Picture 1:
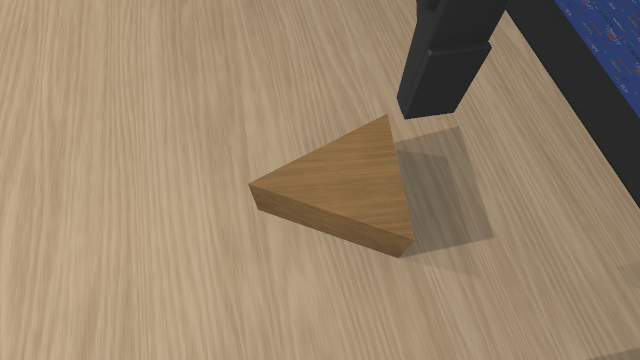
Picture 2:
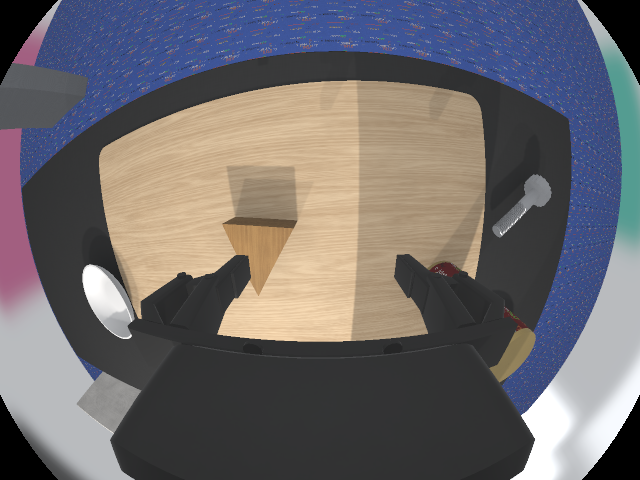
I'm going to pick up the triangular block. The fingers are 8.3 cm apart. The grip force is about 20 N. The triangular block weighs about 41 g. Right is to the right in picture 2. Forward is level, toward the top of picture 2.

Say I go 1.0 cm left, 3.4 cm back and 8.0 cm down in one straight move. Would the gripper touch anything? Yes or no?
Yes
